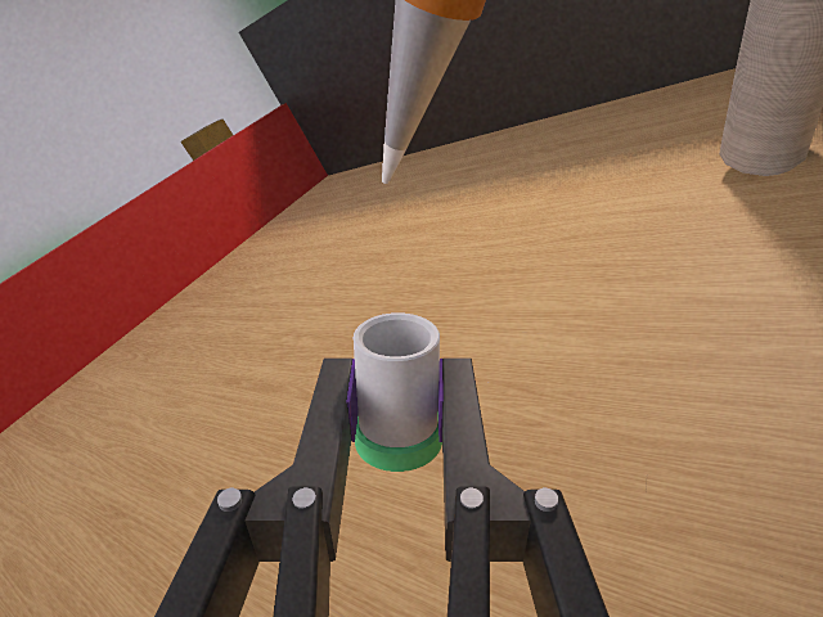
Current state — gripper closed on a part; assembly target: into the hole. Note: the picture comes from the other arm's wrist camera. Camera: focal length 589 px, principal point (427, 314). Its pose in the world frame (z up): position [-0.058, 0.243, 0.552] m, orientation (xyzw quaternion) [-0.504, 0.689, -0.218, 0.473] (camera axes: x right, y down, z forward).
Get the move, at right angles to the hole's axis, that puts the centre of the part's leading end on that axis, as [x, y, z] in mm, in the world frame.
[2.3, -1.6, -0.7]
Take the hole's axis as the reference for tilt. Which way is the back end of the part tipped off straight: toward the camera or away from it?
The back end is tipped toward the camera.
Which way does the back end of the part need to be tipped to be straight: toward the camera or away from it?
The back end needs to be tipped away from the camera.
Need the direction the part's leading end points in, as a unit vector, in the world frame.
[0.30, 0.64, -0.71]
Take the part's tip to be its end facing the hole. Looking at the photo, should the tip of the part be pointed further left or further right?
It should be pointed further right.
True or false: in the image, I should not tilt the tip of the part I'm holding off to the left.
True
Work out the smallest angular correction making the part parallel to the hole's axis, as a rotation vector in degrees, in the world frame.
[-15, 14, 6]
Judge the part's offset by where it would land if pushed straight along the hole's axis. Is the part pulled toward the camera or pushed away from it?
pulled
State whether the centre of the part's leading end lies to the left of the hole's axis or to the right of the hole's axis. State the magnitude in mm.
1.7 mm left
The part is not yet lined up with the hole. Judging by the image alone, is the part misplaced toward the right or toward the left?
Toward the left
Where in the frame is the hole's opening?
(396, 334)
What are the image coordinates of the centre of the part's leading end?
(385, 181)
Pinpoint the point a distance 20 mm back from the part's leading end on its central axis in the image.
(409, 94)
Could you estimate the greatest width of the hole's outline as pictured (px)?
69
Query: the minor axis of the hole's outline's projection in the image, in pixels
38
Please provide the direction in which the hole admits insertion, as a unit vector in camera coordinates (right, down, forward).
[-0.01, 0.85, 0.52]
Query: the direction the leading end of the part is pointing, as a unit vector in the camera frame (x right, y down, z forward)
[-0.28, 0.66, 0.70]
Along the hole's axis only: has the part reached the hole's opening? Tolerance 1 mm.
No
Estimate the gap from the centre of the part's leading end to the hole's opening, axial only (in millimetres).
40.5
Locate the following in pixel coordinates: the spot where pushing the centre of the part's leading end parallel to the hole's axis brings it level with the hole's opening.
(389, 339)
